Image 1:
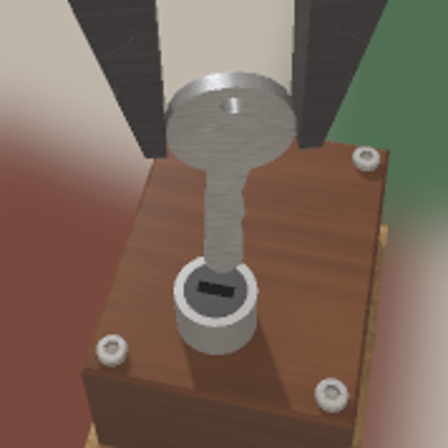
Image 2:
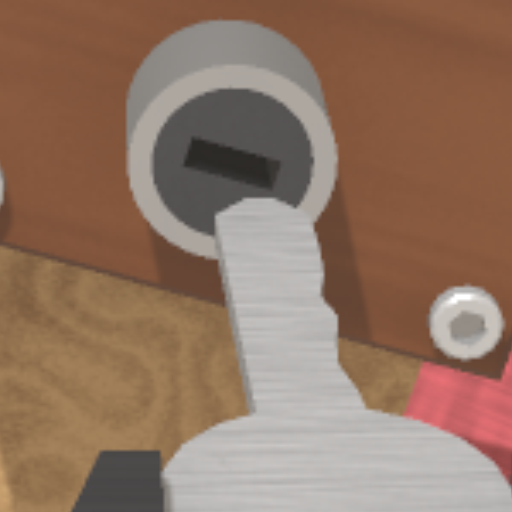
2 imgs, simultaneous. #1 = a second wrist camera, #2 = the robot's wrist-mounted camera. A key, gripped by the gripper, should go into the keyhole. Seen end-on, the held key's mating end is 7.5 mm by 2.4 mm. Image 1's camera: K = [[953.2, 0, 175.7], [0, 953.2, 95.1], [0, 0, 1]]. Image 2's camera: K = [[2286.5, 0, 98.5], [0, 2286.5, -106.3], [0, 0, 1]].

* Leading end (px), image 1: (222, 267)
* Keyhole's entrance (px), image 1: (215, 289)
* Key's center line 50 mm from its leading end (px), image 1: (231, 102)
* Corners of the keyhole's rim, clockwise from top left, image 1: (198, 280), (235, 287), (232, 298), (195, 291)
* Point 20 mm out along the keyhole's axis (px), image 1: (213, 233)
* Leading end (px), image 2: (258, 212)
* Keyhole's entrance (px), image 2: (232, 163)
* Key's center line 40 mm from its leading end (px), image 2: (326, 483)
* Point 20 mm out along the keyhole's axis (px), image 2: (247, 265)
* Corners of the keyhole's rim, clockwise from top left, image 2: (192, 136), (282, 161), (272, 190), (182, 166)
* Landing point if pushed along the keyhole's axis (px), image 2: (251, 169)
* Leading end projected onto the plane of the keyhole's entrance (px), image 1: (223, 291)
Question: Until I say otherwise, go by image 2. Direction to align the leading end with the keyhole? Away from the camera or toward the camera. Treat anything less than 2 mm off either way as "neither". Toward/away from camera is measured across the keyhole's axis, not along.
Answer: neither
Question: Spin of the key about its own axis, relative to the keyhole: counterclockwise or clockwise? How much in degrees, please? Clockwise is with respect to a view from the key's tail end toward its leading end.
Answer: Counterclockwise, 16 degrees
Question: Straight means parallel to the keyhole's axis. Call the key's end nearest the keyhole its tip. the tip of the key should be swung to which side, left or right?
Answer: right
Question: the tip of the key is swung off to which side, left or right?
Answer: left
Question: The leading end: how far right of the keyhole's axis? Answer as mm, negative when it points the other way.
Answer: +1.5
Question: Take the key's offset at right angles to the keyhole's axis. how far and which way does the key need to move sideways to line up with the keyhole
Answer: 1.5 mm left
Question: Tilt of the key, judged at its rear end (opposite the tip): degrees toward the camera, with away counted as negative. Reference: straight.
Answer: -2°
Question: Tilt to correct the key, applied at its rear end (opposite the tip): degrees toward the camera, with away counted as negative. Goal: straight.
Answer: 2°
